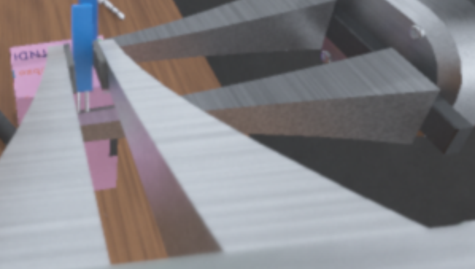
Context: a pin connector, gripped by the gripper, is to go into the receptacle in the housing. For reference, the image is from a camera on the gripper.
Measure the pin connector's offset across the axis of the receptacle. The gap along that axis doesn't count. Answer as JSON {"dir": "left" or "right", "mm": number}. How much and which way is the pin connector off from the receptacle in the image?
{"dir": "right", "mm": 12}

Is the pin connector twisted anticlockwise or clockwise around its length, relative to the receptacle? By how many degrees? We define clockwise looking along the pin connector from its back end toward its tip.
Can't tell exactly from this view: somewhere between 43° clockwise and 15° anticlockwise. A closer look or another angle would help.

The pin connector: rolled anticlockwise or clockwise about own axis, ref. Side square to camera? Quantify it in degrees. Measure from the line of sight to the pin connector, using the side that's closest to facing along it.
Hard to tell from this view: probably between 0° and 58° anticlockwise. I'd look again from closer, or from another side.

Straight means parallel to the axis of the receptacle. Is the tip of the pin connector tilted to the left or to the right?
The tip is tilted to the left.

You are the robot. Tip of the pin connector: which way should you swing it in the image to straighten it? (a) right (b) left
a

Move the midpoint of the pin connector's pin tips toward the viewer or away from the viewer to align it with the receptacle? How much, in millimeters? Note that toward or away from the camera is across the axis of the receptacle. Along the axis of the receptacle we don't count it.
28 mm away

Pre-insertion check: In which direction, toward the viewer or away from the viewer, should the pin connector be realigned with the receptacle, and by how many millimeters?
Away from the viewer, 28 mm

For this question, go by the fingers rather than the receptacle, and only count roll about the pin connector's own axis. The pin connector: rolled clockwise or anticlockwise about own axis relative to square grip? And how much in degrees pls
Unclear from this view: probably between 34° clockwise and 24° anticlockwise. A closer look or another angle would help.

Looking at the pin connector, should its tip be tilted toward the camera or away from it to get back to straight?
away

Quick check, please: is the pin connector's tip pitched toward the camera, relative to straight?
Yes

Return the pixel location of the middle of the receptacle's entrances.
(43, 55)

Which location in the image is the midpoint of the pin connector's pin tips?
(82, 111)

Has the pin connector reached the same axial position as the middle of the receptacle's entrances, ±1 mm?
yes

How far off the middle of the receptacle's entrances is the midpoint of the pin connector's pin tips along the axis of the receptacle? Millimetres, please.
0 mm

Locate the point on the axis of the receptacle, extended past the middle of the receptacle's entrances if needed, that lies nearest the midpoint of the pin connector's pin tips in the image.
(43, 54)

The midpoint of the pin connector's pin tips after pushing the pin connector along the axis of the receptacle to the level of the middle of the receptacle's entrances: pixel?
(82, 112)
